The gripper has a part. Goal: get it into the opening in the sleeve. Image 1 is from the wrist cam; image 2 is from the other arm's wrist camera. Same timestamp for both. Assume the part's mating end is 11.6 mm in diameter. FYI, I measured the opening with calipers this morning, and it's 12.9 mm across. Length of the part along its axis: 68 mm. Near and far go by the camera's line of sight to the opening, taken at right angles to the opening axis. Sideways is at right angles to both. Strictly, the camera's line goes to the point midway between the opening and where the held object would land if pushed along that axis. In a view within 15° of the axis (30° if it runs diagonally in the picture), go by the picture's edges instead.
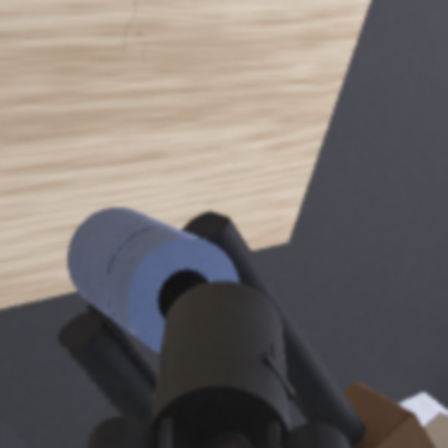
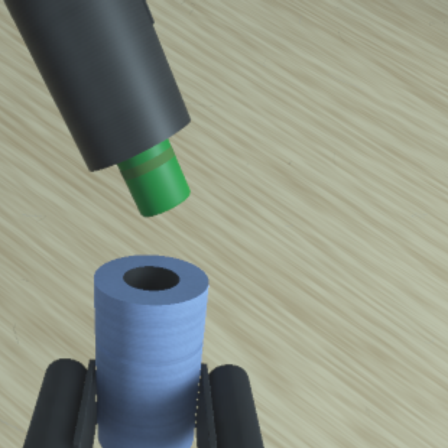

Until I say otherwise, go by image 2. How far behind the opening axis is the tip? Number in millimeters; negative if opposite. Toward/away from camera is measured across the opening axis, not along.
1
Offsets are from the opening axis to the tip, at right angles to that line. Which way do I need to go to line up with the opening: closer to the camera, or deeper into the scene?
Closer to the camera.
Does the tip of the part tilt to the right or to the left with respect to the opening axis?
Right
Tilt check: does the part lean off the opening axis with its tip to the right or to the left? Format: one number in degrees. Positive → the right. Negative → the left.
27
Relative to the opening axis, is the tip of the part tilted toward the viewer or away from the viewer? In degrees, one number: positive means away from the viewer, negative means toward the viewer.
-4
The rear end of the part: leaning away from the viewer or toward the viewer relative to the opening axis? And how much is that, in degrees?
Away, 4 degrees
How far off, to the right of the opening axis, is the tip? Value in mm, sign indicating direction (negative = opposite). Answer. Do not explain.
3
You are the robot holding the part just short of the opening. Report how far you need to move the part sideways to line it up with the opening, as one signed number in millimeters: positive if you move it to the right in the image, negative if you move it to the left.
-3 mm
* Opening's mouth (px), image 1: (185, 298)
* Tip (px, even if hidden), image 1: (224, 305)
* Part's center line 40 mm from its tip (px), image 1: (220, 411)
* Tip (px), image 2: (166, 204)
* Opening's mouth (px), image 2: (151, 278)
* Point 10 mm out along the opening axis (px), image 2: (153, 235)
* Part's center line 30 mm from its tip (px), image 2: (99, 57)
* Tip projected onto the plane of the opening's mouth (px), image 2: (162, 276)
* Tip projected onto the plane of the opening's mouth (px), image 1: (192, 288)
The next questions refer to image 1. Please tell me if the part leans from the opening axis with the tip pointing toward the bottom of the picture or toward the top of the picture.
Up
